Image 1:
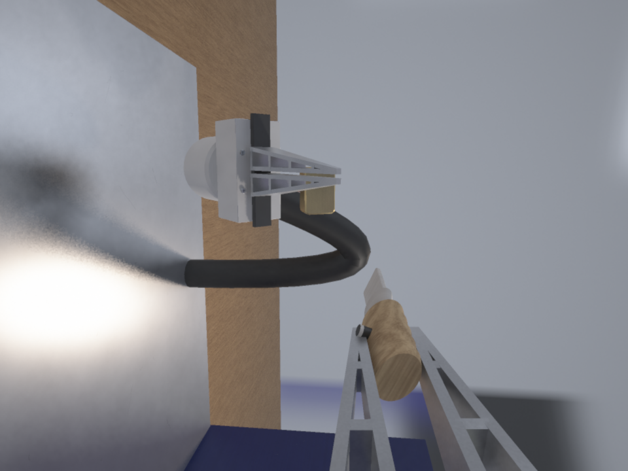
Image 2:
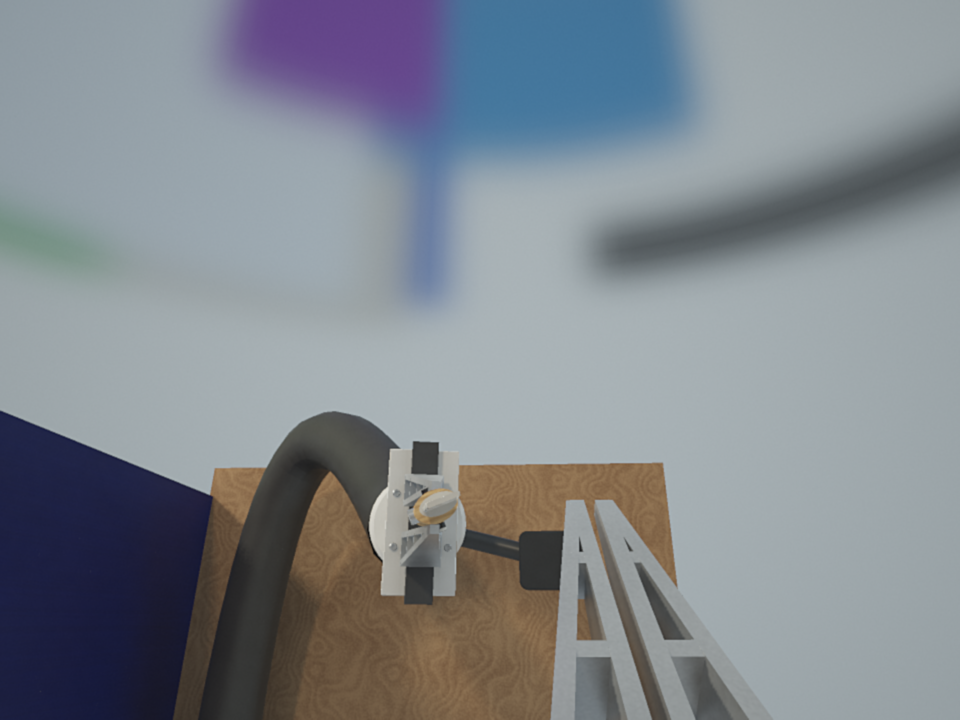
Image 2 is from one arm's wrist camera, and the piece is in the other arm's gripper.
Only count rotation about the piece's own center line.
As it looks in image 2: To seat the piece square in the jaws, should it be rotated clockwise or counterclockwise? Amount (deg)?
clockwise, 23°
